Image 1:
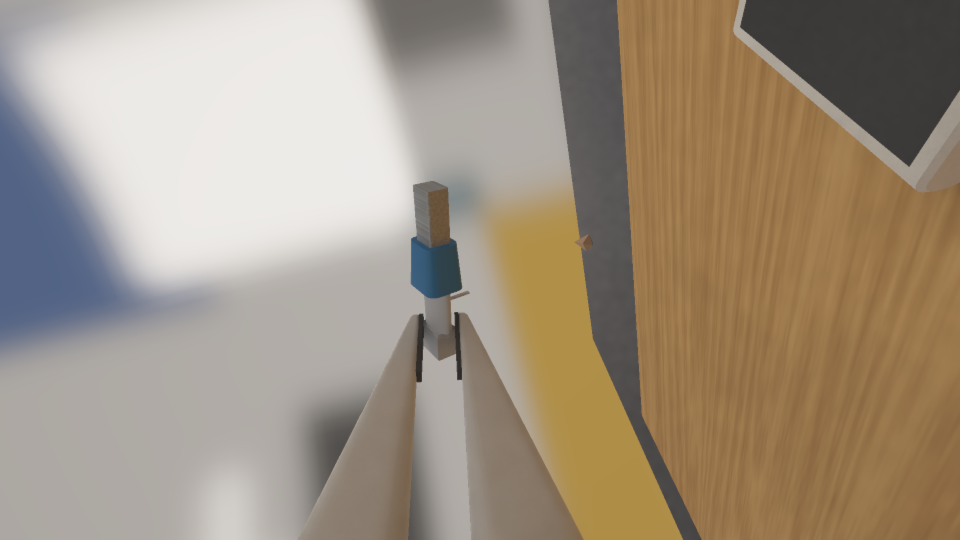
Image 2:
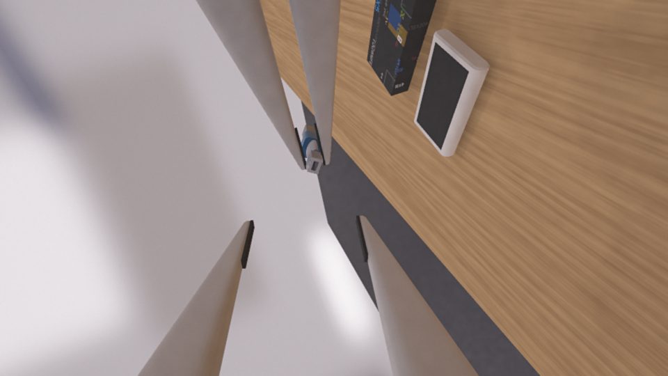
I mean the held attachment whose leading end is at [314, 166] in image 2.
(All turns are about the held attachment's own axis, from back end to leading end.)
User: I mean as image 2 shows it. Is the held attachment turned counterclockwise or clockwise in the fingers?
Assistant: Clockwise

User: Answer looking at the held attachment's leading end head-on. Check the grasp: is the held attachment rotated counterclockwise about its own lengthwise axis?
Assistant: No
